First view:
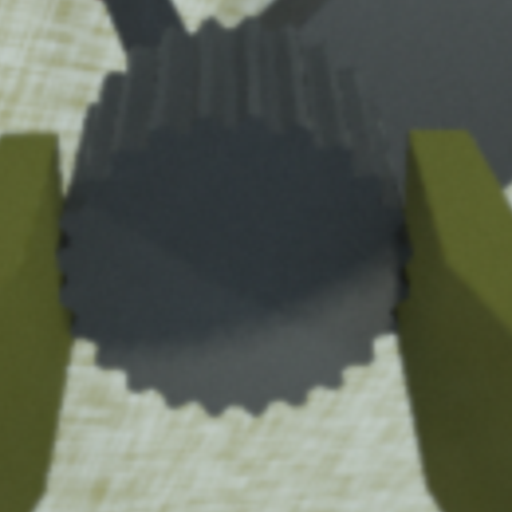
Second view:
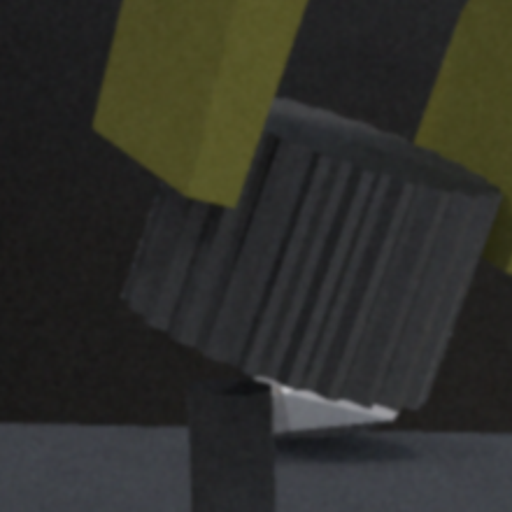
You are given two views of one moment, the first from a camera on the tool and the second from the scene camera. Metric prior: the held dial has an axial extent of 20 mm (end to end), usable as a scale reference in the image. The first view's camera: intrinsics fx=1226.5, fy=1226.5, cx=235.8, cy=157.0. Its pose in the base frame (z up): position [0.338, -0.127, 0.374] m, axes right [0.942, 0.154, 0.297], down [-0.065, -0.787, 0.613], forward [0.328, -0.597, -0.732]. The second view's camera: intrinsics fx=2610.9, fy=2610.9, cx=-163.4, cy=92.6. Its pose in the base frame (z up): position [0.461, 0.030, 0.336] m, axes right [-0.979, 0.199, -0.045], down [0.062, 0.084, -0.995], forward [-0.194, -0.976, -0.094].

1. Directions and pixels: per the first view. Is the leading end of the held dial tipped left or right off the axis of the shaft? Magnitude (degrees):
Right, 12°
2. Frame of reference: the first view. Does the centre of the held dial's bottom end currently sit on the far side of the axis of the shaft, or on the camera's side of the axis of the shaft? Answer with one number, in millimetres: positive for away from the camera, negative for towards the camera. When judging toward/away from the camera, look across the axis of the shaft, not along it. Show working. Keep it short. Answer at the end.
The first view: leading end at (232, 158), shaft at (220, 183)
The second view: leading end at (273, 344), shaft at (229, 386)
Let g be the gap along the axis, d the offset away from the first view's camera, and s the offset to the right in the first view
s ≈ 2.1 mm
In the first view it looks -1.7 mm out along the axis: 0.69 g + 0.72 d - 0.01 s = -1.7
In the second view it looks 3.8 mm out along the axis: 0.98 g + 0.14 d - 0.15 s = 3.8
Solving: g = 5.3 mm, d = -7.4 mm
So: -7.4
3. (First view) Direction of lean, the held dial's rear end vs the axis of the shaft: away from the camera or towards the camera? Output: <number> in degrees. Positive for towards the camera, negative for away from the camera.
17
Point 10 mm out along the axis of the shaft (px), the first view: (250, 248)
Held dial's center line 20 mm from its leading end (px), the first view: (232, 273)
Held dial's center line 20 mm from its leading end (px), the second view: (345, 143)
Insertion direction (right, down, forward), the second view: [0.04, 0.99, 0.09]
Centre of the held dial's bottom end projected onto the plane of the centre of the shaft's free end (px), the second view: (274, 401)
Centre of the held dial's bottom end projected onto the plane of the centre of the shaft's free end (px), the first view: (216, 125)
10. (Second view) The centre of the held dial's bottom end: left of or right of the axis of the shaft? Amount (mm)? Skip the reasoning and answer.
Right, 4.2 mm
